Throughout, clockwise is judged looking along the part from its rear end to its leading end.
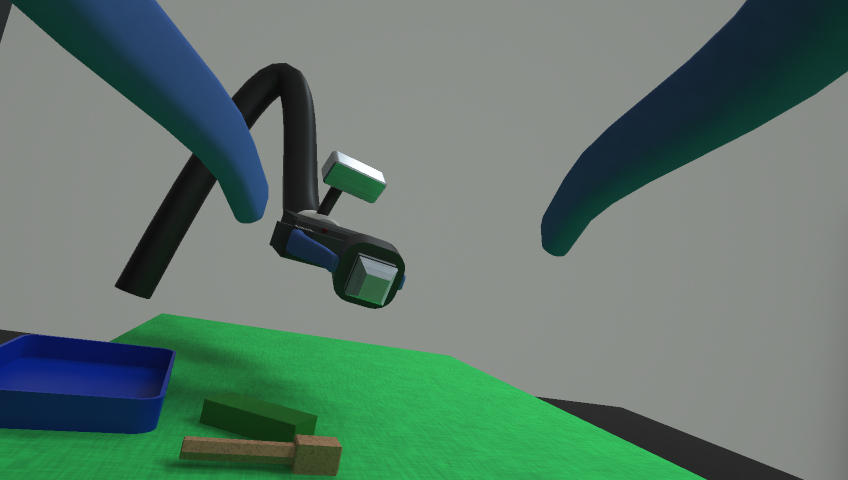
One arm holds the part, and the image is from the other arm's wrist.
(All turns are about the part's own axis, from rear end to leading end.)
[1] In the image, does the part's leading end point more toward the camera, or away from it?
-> Toward
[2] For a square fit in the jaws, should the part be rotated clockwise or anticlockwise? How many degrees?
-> 0.1° anticlockwise
